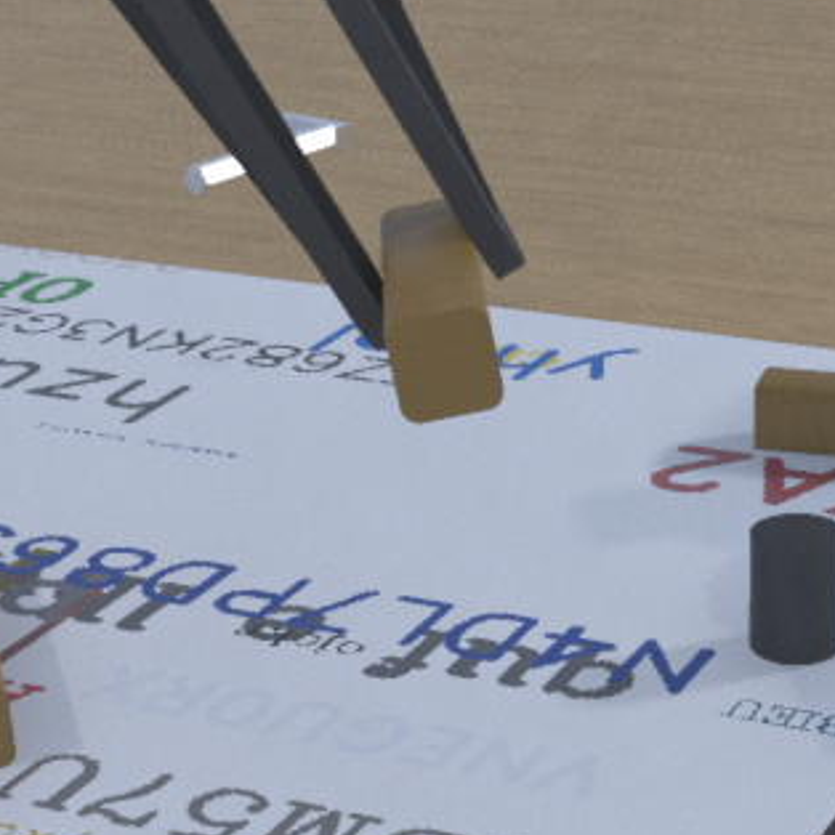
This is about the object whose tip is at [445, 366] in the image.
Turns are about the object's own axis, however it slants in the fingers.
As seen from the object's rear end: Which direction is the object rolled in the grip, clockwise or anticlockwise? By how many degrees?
20° anticlockwise
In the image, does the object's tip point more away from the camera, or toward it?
toward
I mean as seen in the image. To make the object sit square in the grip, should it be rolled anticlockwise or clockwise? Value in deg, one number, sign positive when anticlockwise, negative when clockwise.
20
